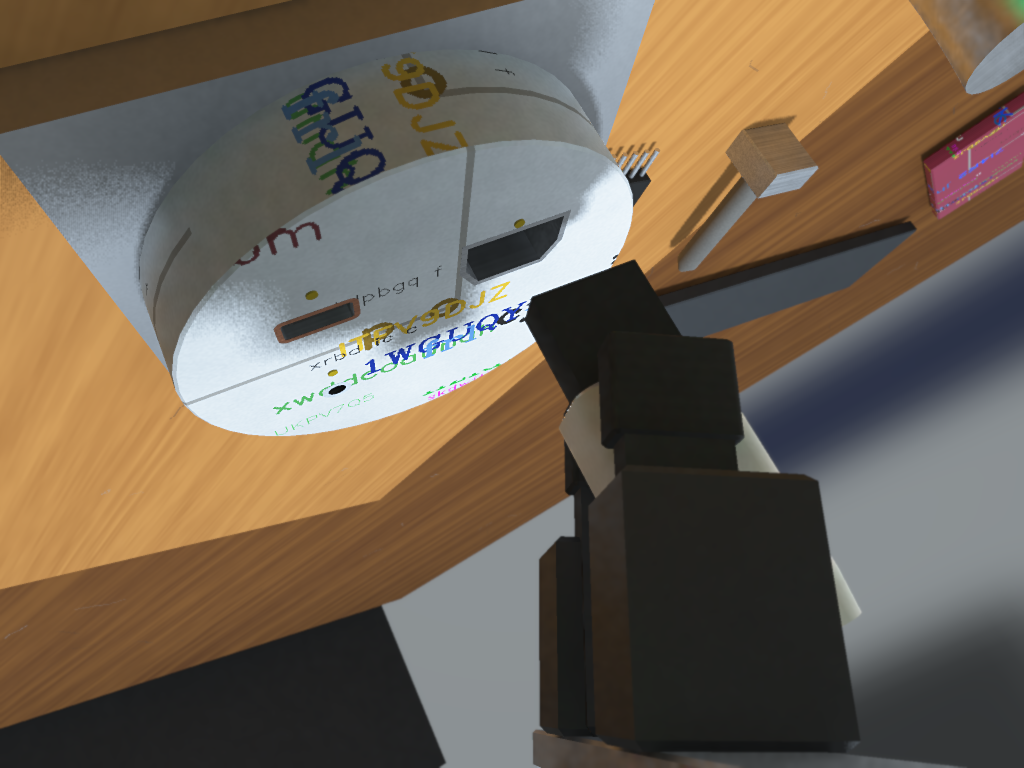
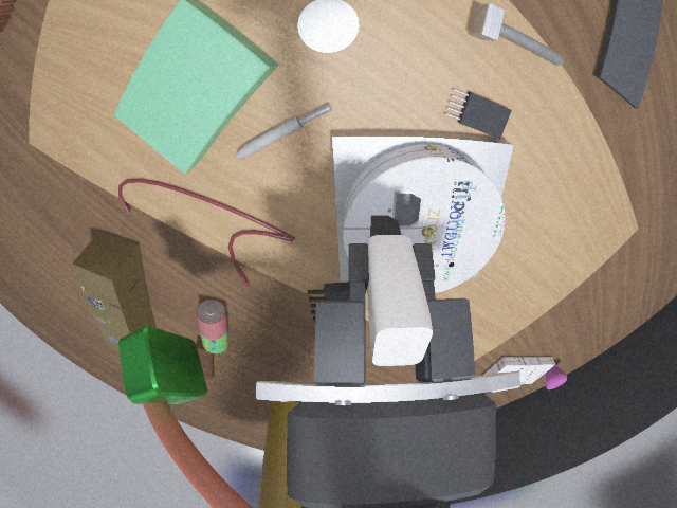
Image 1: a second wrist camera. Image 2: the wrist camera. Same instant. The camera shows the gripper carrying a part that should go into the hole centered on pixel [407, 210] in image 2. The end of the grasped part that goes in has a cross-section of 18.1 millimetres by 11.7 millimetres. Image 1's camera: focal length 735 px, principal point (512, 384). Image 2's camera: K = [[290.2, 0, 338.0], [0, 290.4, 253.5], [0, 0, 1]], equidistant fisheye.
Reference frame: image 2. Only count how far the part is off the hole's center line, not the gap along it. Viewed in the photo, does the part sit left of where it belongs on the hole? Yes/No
Yes
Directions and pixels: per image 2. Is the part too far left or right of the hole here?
left
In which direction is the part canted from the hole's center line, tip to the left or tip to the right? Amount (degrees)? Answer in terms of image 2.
0 degrees
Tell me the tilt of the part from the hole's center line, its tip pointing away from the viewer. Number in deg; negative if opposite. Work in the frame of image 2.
0
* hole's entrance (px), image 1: (512, 251)
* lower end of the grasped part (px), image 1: (575, 296)
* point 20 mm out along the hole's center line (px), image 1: (563, 342)
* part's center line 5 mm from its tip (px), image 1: (590, 322)
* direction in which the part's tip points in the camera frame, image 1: [-0.44, -0.85, 0.30]
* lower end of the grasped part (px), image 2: (383, 232)
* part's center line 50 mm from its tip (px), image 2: (398, 326)
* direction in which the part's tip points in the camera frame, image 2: [0.02, -0.64, 0.77]
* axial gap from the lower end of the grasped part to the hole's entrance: 18.8 mm
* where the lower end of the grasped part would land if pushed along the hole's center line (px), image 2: (379, 210)
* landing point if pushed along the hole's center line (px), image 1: (522, 204)
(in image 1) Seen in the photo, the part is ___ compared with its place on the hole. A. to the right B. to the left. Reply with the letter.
A
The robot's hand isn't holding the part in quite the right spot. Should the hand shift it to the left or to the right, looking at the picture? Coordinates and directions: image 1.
It should shift it to the left.
